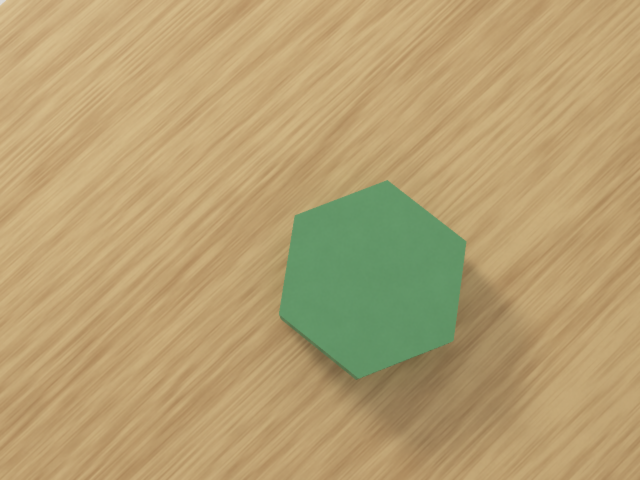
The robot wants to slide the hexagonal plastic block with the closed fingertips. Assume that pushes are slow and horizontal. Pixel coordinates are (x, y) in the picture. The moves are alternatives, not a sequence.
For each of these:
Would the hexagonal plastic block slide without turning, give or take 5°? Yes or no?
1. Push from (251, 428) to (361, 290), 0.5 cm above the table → Yes
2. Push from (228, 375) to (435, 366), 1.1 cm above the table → No
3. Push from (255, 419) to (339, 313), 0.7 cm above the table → Yes
